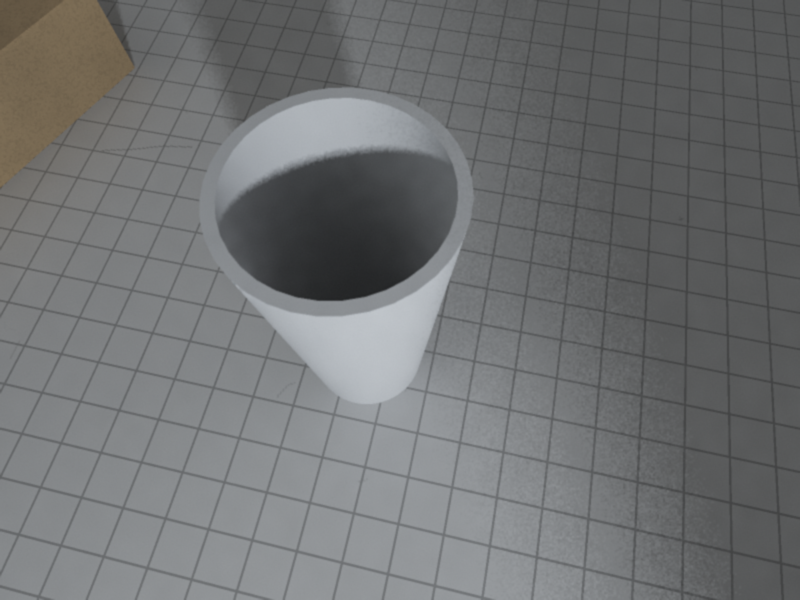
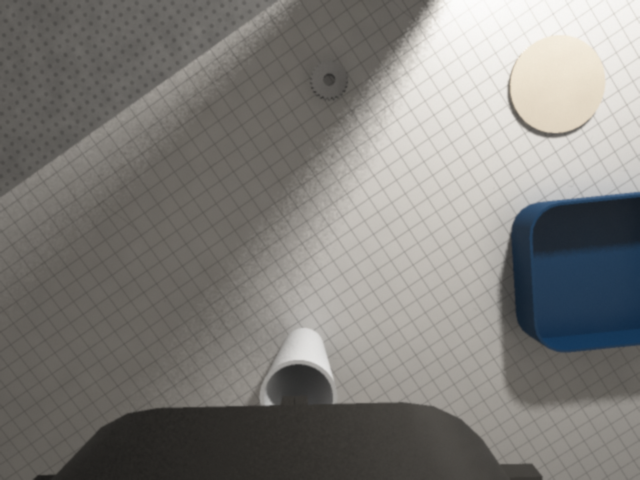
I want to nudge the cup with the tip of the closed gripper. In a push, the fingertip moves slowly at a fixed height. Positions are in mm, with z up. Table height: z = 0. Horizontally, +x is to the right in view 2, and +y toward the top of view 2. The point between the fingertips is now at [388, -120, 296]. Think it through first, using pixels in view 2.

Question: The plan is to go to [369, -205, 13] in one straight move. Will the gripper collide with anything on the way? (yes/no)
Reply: Path of the gripper's tip: [295, 401] to [293, 349]
Height above the table: 296 mm to 13 mm
After 191 mm, a finger hits the cup at [299, 360].
Answer: yes
